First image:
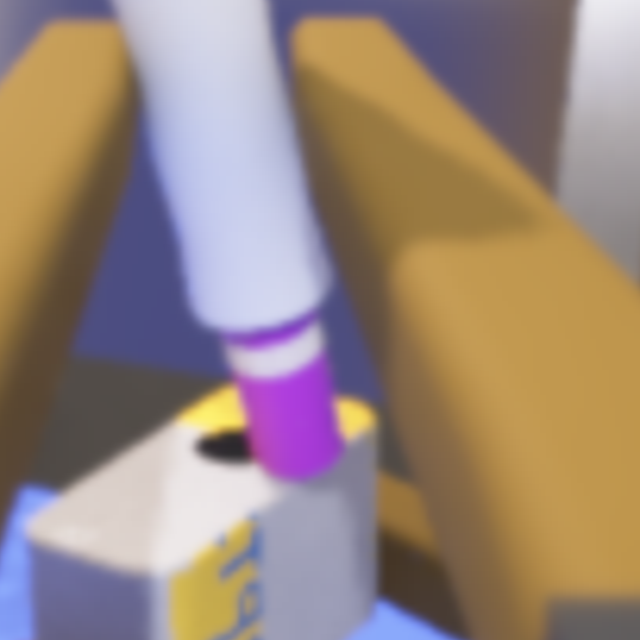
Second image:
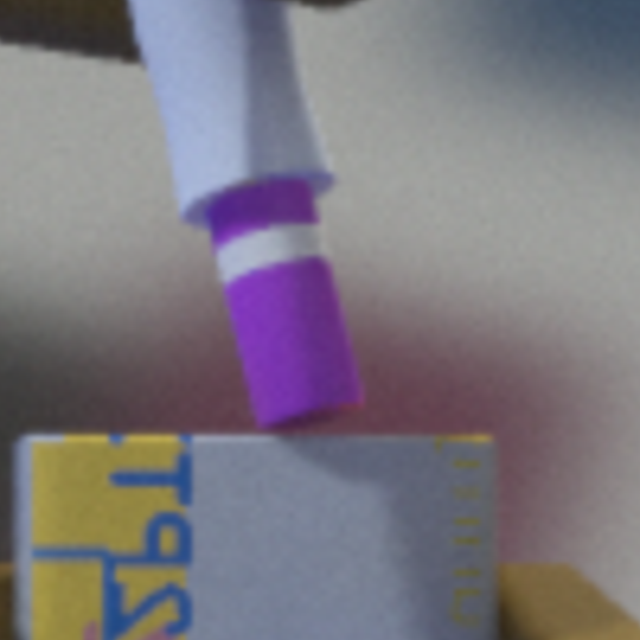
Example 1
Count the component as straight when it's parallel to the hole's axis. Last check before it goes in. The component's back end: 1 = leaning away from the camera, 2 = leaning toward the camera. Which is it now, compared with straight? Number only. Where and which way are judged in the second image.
1
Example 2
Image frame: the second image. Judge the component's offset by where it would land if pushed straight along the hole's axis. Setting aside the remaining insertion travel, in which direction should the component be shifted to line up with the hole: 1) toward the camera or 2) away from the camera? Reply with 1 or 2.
2
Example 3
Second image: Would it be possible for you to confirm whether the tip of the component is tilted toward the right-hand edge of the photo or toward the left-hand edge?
It is tilted toward the right-hand edge.
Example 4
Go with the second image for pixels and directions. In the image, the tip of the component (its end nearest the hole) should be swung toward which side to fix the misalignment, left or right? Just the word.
left
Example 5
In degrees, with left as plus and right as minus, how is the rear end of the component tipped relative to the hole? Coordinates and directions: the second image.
+14°
